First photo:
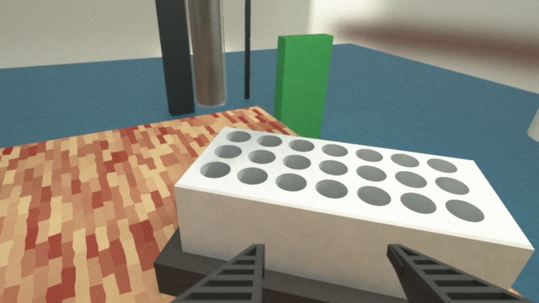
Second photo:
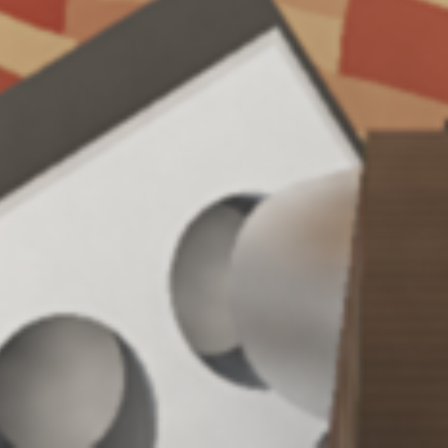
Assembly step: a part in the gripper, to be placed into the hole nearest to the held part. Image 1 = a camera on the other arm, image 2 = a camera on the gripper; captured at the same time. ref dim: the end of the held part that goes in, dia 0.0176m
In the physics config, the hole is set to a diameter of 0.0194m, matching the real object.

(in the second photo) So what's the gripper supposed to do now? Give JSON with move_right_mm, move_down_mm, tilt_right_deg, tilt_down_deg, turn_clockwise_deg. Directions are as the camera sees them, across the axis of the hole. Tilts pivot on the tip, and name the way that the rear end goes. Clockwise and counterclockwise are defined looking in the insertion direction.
{"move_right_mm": 0.8, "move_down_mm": 1.1, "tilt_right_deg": 0, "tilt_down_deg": 1, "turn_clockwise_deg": 0}
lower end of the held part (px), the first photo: (211, 102)
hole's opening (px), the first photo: (215, 169)
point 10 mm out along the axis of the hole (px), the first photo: (214, 155)
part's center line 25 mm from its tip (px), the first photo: (207, 56)
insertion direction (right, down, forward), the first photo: [-0.04, 0.87, 0.49]
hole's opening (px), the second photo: (257, 288)
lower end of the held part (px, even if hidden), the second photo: (334, 295)
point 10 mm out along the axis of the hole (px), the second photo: (273, 292)
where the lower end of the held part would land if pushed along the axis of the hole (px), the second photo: (249, 277)
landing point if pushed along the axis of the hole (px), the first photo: (214, 170)
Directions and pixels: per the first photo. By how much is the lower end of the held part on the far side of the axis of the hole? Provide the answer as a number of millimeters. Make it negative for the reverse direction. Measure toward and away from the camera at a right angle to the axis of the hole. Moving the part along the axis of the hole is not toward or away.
-1.3
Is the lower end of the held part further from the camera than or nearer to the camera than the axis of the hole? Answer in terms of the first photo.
nearer
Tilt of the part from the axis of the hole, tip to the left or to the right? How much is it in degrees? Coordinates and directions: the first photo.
right, 1 degree
